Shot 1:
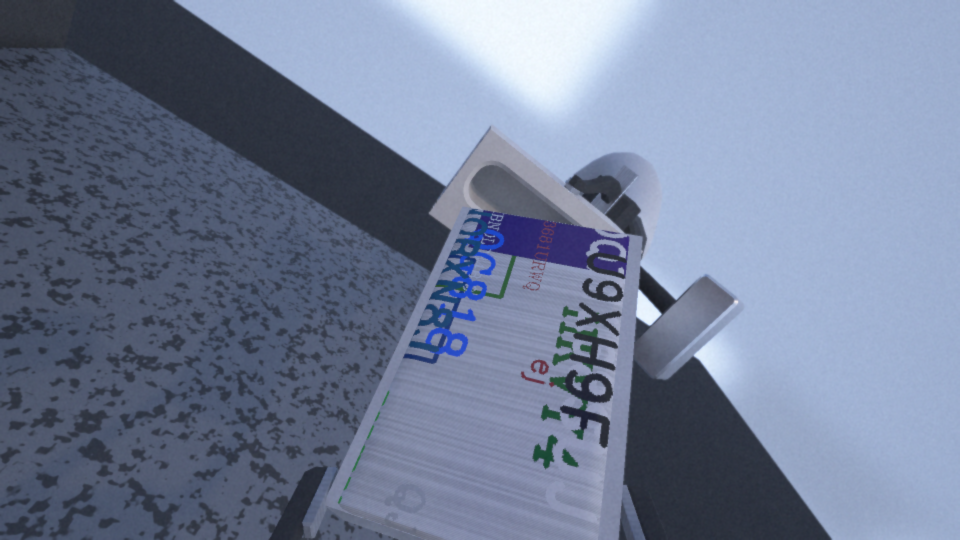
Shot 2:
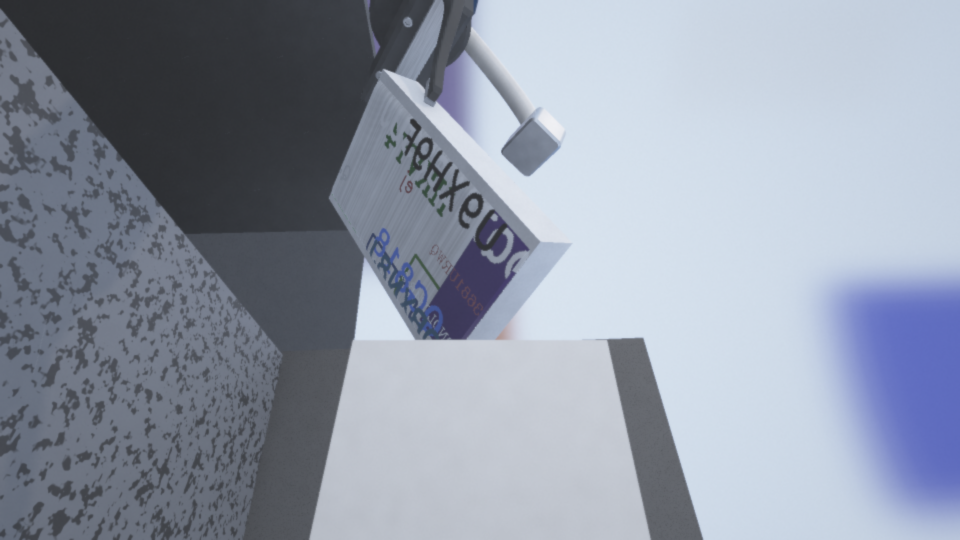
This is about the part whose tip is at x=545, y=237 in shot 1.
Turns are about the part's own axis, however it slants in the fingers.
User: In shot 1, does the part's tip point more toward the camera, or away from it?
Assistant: away
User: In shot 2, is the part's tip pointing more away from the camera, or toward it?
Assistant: toward
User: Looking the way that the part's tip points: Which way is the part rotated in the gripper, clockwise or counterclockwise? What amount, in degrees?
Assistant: 4 degrees counterclockwise
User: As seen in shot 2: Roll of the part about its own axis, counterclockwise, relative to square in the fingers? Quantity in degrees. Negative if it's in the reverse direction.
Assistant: -4
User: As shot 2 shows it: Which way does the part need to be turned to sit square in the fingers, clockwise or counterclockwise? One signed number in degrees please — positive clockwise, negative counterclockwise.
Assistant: -4
